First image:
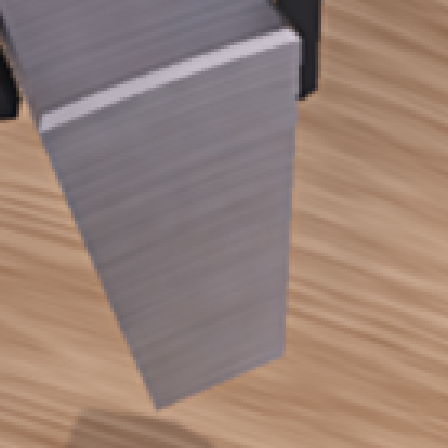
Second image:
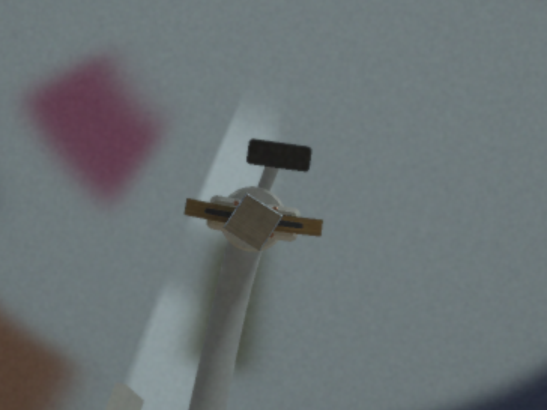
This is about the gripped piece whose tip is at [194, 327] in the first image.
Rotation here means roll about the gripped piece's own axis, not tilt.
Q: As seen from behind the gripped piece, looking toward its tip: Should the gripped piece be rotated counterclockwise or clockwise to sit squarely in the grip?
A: Clockwise
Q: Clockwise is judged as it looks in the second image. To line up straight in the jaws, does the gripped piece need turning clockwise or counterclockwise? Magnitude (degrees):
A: 24° counterclockwise
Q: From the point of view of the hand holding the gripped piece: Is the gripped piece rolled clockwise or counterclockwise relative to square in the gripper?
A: Counterclockwise
